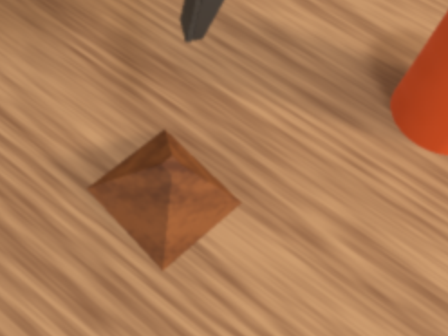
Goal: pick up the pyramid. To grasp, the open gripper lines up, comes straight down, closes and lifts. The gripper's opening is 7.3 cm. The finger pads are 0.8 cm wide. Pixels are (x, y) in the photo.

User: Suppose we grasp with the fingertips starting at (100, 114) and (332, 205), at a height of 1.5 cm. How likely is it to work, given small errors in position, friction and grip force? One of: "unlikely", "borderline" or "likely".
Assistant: unlikely
